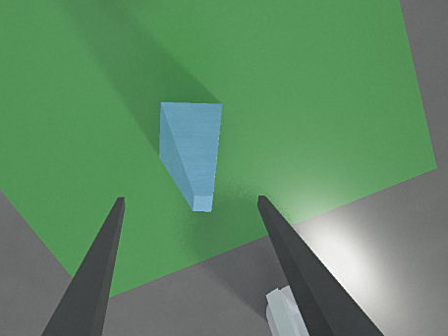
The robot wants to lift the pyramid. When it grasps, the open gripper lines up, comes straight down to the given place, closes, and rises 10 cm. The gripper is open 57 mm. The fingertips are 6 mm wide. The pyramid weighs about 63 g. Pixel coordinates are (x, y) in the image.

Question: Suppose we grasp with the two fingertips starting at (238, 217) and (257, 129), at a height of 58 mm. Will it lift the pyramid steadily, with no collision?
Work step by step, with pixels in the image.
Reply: Way in: clear.
Between the pads: nothing. They close 15 mm to the side of it.
Answer: No
